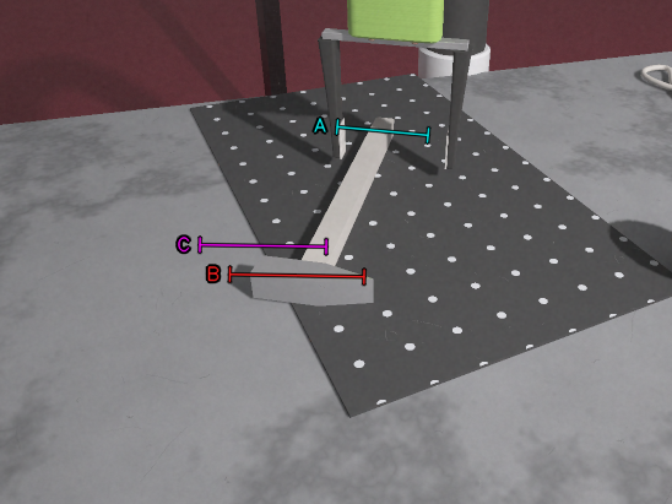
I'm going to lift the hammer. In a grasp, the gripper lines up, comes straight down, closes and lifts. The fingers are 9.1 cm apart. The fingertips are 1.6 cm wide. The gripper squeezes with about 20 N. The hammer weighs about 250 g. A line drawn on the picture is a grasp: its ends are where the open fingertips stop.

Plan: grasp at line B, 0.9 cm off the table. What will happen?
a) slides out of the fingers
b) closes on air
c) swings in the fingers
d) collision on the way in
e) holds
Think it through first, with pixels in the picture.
Open fingertips: (229, 274) and (364, 276)
Way in: clear.
The fingers overlap it by 1.2 cm from their tips.
Width at the pads: 5.7 cm
Once gripped, the pads press on it about 15° from head-on.
Weight: about 250 g
Center of mass: (313, 262), 1.5 cm horizontally from the middle of where it's gripped
The pads can hold that.
Answer: e
